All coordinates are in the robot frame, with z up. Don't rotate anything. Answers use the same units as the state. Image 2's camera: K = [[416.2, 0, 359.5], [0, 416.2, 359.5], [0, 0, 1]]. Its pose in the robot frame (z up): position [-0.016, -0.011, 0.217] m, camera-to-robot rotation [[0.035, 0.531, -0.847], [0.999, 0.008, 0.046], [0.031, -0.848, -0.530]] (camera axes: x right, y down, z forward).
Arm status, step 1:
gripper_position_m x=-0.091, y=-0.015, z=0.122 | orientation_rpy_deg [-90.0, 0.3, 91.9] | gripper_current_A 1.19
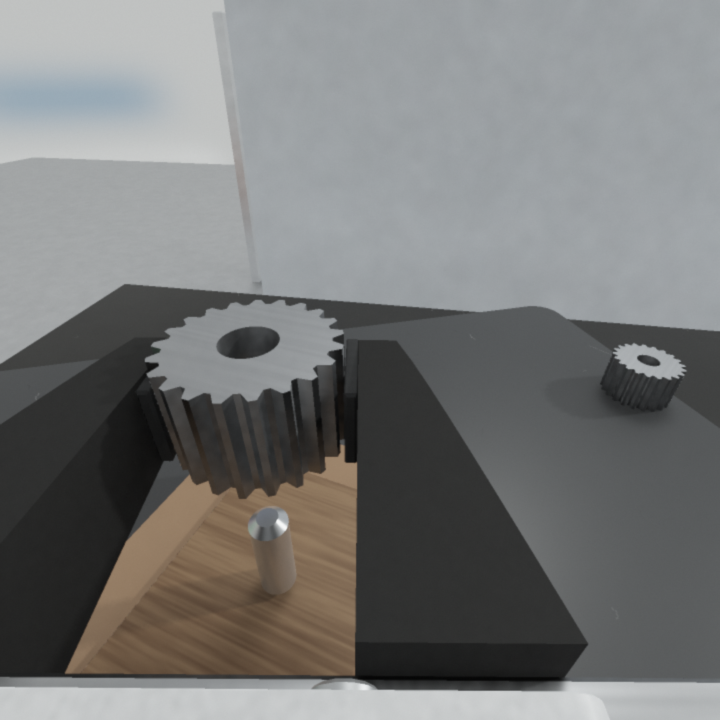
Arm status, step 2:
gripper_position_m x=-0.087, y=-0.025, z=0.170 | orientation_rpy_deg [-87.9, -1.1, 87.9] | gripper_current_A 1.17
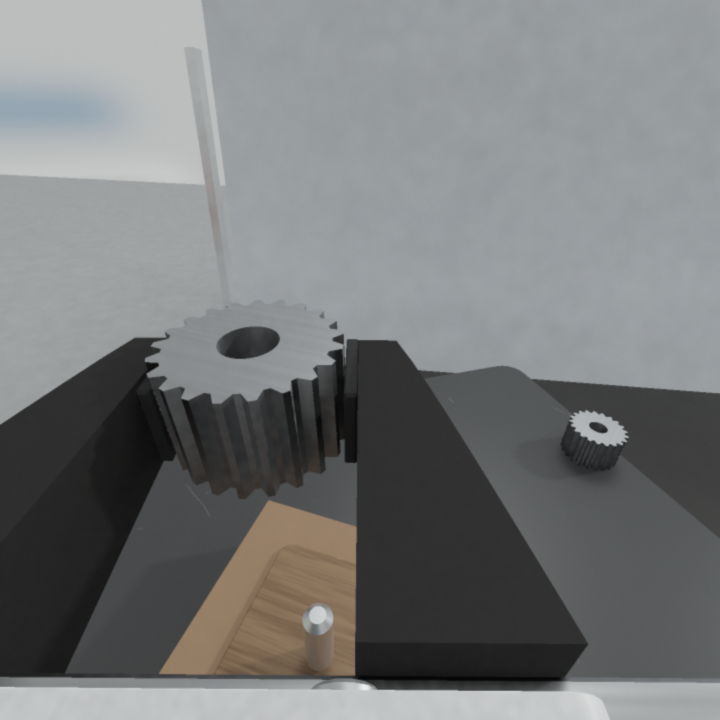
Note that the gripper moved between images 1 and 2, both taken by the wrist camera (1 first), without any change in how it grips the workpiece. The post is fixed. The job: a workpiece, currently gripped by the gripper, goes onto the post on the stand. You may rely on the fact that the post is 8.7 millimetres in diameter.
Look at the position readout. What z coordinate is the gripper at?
0.170 m
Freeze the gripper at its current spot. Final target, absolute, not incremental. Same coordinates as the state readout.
x=-0.087, y=-0.025, z=0.170
